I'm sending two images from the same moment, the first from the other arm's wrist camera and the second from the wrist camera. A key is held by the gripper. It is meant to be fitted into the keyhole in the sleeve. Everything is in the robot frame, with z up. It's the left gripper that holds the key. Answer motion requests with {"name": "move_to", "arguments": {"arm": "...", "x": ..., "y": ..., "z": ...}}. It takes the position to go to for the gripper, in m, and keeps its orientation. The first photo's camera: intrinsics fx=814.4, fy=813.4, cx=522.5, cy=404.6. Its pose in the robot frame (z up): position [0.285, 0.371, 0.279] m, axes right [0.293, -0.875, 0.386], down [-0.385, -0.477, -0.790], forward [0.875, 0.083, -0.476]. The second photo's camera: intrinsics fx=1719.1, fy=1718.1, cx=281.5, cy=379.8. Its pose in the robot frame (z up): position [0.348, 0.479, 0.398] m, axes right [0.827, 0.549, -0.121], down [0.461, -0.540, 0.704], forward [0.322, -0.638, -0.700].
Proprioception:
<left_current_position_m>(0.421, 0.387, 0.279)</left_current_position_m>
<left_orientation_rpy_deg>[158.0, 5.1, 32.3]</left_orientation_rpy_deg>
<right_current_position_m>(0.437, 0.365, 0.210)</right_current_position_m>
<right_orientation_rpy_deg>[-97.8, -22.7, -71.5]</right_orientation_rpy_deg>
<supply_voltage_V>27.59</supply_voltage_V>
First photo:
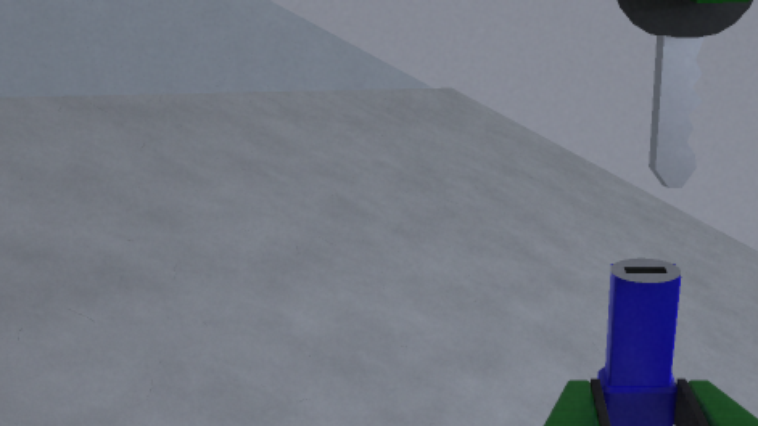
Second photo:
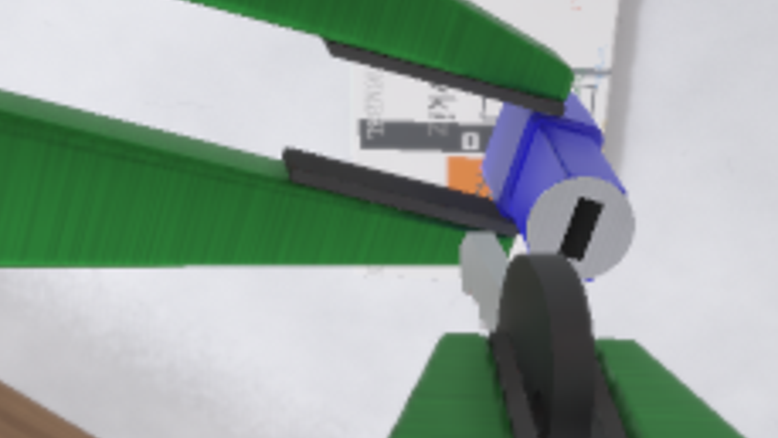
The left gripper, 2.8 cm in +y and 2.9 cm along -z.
{"name": "move_to", "arguments": {"arm": "left", "x": 0.421, "y": 0.415, "z": 0.250}}
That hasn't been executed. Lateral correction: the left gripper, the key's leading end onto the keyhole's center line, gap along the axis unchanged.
{"name": "move_to", "arguments": {"arm": "left", "x": 0.436, "y": 0.393, "z": 0.278}}
